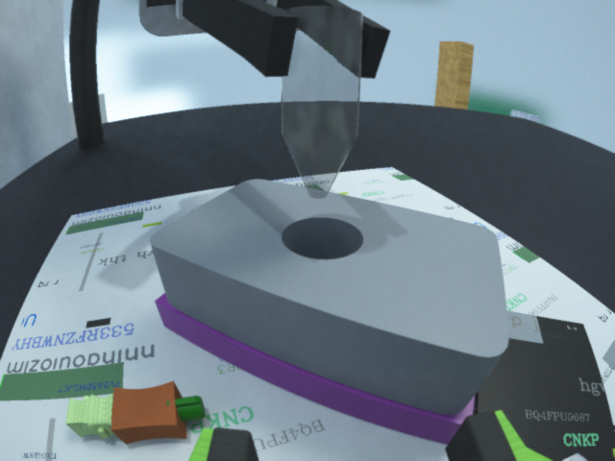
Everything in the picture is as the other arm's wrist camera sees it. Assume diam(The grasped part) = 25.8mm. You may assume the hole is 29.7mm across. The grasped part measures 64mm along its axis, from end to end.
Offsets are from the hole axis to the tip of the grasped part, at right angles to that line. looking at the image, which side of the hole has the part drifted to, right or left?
left

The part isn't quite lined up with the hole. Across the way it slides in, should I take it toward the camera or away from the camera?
toward

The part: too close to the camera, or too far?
Too far

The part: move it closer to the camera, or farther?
Closer
